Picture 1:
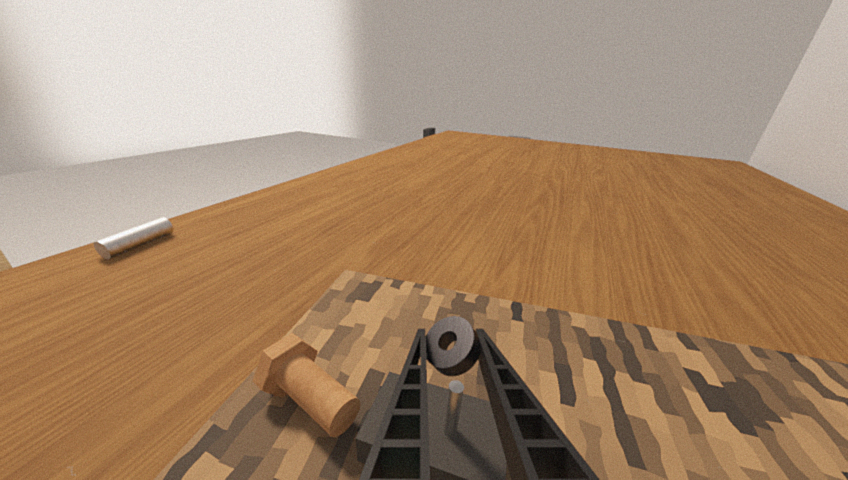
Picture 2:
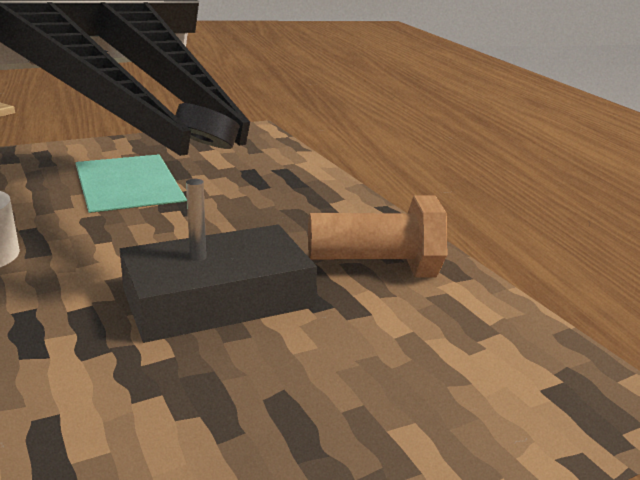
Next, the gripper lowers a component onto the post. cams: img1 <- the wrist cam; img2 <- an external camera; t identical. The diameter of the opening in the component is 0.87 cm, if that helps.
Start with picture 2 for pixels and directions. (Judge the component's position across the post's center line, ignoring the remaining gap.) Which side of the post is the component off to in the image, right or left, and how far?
Right, 3.3 mm
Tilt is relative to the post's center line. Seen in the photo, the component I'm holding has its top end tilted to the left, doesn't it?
No
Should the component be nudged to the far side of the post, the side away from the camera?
Yes
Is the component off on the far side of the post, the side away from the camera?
No
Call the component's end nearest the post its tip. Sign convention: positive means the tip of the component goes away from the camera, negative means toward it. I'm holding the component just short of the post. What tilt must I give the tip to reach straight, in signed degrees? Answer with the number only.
28
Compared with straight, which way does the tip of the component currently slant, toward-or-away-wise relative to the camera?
Toward the camera
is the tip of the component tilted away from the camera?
no
